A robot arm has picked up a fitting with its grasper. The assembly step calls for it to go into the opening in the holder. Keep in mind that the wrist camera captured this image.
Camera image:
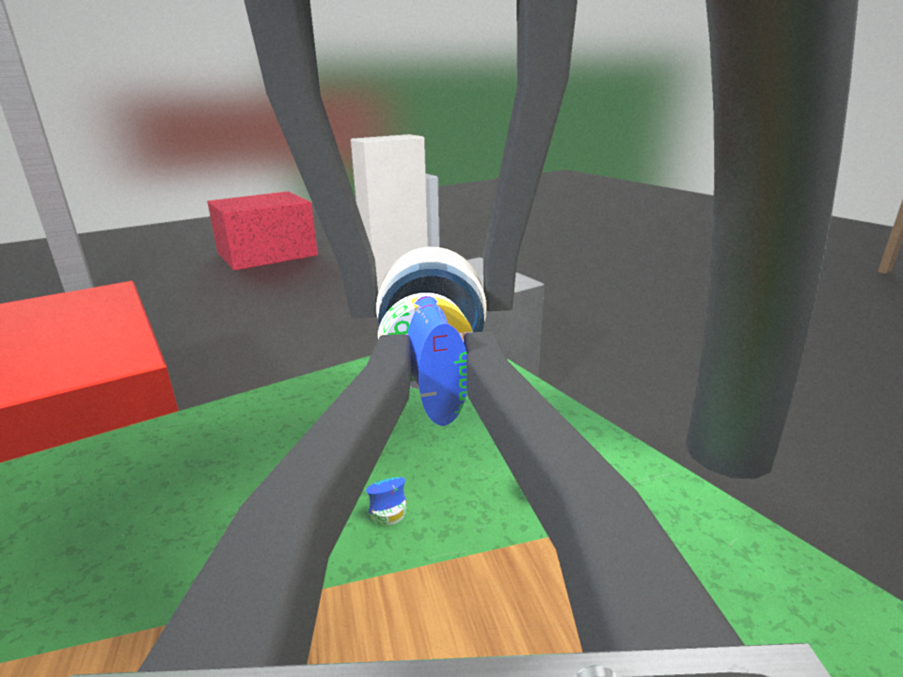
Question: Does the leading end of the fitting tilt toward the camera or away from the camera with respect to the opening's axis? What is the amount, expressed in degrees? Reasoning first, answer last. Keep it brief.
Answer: Leading end at (421, 333)
20 mm back along its center line: (435, 361)
If it were straight, that would be at (420, 359)
The difference has a component of 2.0 px away from the camera
At about 3.04 px/mm, that's 2.0 / 3.04 = 0.7 mm
Its rear end leans asin(0.7 / 20) = 2° that way, so its leading end points toward the camera
So: toward, 2°
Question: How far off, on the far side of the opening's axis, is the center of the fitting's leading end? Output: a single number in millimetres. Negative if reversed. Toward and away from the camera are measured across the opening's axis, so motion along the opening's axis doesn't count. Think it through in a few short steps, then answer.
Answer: Leading end at (421, 333), opening at (431, 320)
Gap along the axis ≈ 6.6 mm
Pushed straight in, it lands at (422, 326)
Its miss has a component of 6.4 px away from the camera
Scale that way ≈ 2.73 px/mm
Offset = 6.4 / 2.73 = 2.3 mm
So: 2.3
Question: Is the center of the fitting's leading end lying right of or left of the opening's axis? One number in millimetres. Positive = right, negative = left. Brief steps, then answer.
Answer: Leading end at (421, 333), opening at (431, 320)
Gap along the axis ≈ 6.6 mm
Pushed straight in, it lands at (422, 326)
Its miss has a component of 9.0 px left
Scale that way ≈ 2.94 px/mm
Offset = 9.0 / 2.94 = 3.1 mm
So: -3.1
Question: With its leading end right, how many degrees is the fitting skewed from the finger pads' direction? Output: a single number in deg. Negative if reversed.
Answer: -13
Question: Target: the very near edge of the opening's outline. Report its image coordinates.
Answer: (433, 275)
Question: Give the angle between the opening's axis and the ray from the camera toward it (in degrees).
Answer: 21°
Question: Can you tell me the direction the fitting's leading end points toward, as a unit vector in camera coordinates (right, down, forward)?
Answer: [-0.26, -0.42, 0.87]
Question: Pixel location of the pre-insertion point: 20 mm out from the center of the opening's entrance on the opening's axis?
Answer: (431, 343)
